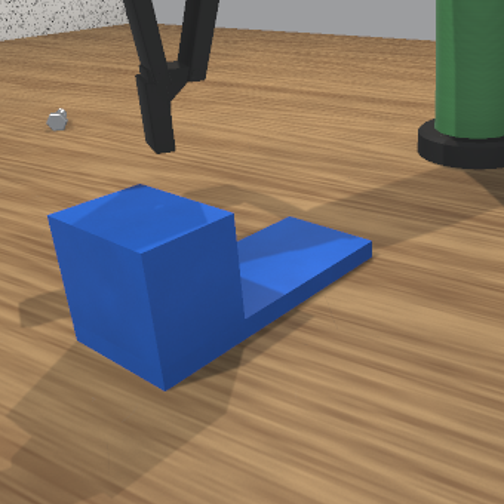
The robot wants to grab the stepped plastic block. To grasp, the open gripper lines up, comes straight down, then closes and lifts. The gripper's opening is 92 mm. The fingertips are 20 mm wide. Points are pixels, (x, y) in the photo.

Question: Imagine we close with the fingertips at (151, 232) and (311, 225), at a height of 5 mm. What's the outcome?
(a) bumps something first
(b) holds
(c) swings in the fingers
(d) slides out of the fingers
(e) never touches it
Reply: a
